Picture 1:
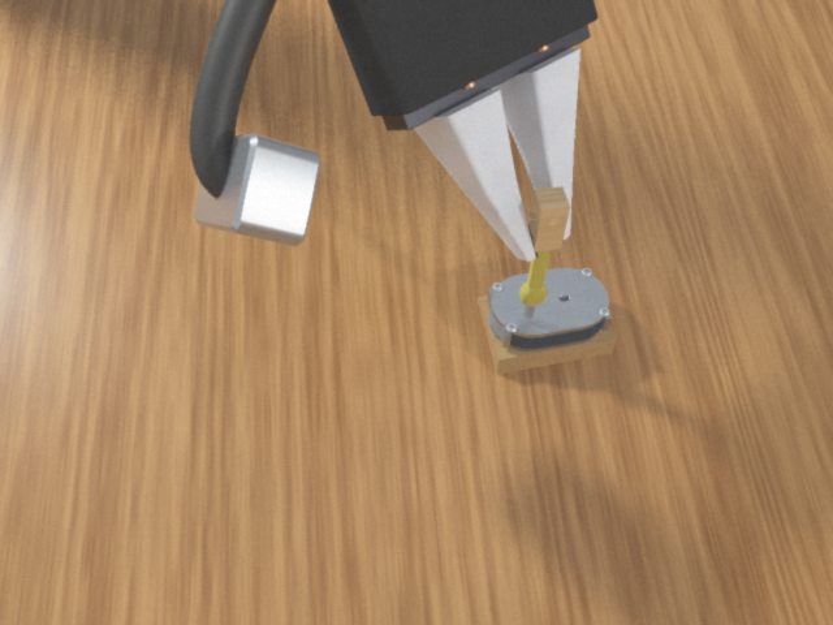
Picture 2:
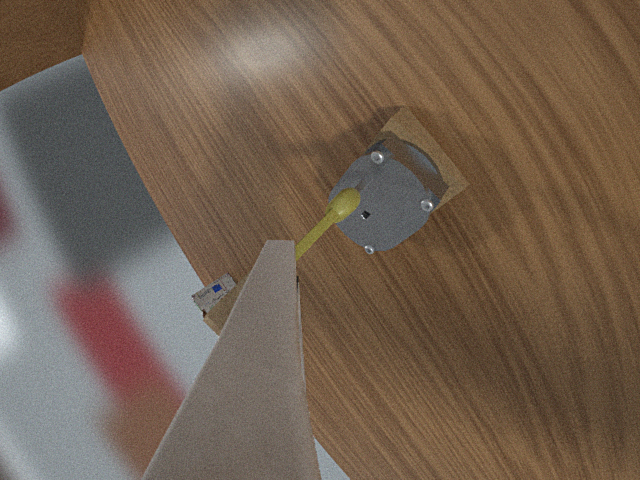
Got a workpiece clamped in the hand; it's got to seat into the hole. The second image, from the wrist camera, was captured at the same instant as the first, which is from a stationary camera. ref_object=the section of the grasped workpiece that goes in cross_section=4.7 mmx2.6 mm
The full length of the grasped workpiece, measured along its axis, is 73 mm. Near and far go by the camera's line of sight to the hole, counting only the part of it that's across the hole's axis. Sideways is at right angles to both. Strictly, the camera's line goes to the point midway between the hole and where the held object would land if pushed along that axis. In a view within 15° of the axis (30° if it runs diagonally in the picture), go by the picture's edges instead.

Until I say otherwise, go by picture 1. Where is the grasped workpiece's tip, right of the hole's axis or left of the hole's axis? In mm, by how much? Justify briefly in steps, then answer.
Tip at x=528, y=317, hole at x=564, y=298
Gap along the axis ≈ 2.2 mm
Pushed straight in, it lands at x=528, y=320
Its miss has a component of 30.5 px left
Scale that way ≈ 2.26 px/mm
Offset = 30.5 / 2.26 = 13.5 mm
=> left, 13.5 mm

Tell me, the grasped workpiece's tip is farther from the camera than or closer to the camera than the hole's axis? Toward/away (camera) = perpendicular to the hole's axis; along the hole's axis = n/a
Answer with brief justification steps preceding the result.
Picture 1: tip at x=528, y=317, hole at x=564, y=298
Picture 2: tip at x=369, y=177, hole at x=365, y=214
Let g be the gap along the axis, d the offset away from picture 1's camera, and s the offset to the right in picture 1
s ≈ -13.5 mm
In picture 1 it looks -11.8 mm out along the axis: 0.63 g + 0.77 d + 0.02 s = -11.8
In picture 2 it looks -7.5 mm across the axis (right is positive): 0.86 d - 0.5 s = -7.5
Solving: g = 2.0 mm, d = -16.6 mm
=> closer
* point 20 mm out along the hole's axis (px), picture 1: x=571, y=270
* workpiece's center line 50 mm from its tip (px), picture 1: x=543, y=241
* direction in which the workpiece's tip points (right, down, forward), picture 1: [-0.01, 0.60, 0.80]
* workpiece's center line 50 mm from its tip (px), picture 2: x=276, y=272
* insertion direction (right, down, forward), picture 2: [0.59, -0.63, 0.51]
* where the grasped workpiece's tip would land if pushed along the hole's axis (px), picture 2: x=372, y=174

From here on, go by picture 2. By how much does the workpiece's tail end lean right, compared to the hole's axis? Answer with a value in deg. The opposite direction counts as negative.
0

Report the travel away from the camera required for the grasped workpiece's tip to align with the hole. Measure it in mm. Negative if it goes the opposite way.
+19.7

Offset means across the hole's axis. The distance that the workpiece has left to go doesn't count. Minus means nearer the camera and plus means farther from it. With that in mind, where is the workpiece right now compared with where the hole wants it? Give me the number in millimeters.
-19.7 mm
